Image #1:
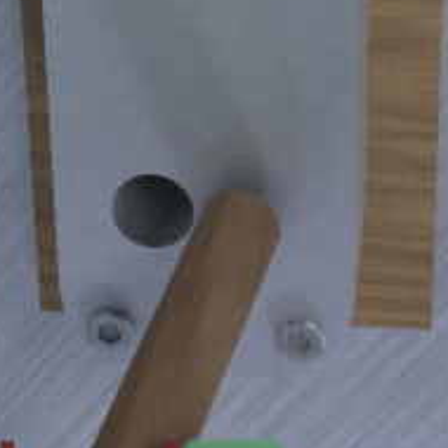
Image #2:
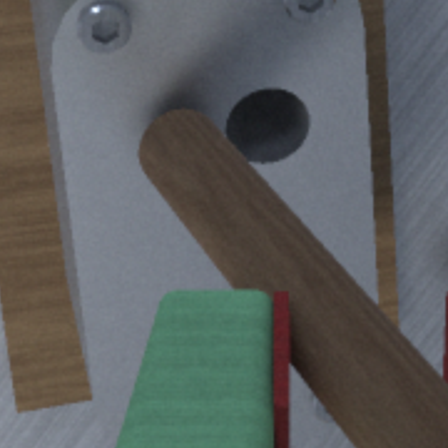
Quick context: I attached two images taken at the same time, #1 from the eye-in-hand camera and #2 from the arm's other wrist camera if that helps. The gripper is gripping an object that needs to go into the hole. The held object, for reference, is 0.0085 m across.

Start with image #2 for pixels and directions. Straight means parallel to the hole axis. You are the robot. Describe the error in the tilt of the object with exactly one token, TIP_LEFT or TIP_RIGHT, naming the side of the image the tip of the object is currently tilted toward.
TIP_LEFT
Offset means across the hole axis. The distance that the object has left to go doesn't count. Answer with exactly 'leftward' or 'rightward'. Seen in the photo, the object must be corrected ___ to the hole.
rightward
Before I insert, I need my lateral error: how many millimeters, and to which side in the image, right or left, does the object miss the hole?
9.0 mm, left
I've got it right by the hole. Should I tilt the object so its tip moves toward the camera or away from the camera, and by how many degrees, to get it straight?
Tip toward the camera, 5.1°
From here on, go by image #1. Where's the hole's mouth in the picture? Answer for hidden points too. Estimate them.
(152, 211)
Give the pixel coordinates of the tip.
(240, 225)
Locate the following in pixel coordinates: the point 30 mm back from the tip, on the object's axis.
(160, 409)
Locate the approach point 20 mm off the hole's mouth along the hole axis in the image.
(123, 307)
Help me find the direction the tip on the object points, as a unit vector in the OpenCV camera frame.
[0.33, -0.55, 0.76]
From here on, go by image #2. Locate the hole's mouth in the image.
(267, 126)
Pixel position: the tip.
(179, 149)
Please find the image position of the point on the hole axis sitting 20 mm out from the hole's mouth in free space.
(310, 229)
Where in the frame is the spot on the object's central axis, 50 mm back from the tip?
(364, 371)
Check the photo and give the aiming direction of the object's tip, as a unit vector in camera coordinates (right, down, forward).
[-0.33, -0.31, 0.89]
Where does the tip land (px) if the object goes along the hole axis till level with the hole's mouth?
(176, 138)
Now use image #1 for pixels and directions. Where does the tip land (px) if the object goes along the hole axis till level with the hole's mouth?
(242, 216)
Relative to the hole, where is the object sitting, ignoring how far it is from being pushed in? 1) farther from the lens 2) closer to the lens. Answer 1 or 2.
2
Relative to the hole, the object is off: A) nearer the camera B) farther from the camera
A
